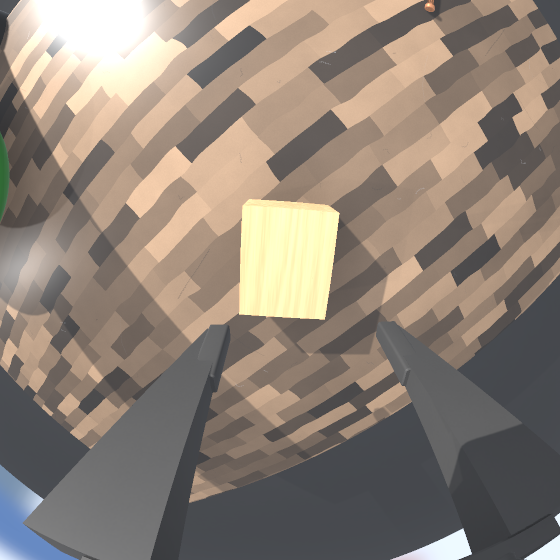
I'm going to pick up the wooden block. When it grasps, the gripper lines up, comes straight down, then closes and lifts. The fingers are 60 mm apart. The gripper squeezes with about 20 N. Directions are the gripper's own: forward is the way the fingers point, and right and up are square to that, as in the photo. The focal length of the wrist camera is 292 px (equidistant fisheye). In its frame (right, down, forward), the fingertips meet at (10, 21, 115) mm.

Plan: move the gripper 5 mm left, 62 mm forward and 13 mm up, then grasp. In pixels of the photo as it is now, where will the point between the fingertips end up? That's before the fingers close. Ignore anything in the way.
(287, 255)

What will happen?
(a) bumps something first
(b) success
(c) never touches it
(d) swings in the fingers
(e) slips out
b
